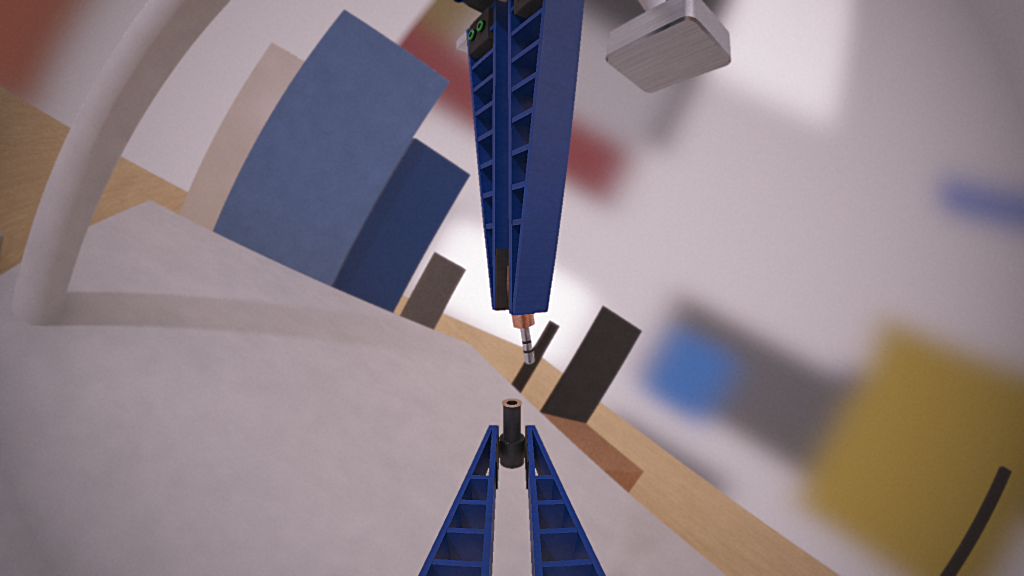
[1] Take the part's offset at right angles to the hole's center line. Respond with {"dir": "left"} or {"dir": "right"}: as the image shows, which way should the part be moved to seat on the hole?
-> {"dir": "left"}
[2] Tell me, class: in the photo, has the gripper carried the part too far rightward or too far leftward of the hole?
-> It has carried it too far rightward.
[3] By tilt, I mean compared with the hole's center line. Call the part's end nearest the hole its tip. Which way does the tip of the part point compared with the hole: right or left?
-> Right
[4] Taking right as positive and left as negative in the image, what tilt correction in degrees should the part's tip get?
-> -9°
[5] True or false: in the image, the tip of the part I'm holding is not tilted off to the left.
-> True
